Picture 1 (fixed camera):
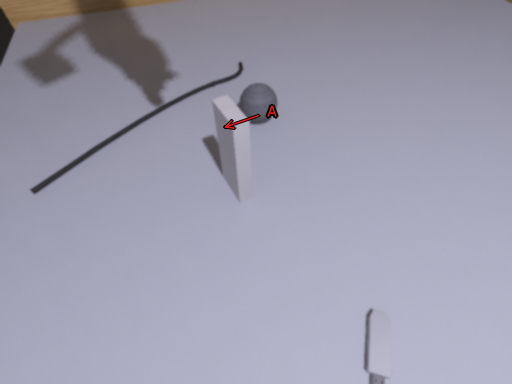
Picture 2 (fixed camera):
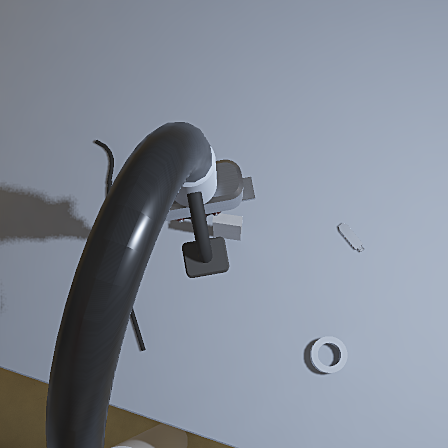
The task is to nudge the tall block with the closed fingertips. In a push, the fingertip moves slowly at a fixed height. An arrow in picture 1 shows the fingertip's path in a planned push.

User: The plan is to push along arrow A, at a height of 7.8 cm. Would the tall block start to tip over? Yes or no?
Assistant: Yes

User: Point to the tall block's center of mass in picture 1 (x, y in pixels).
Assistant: (234, 153)
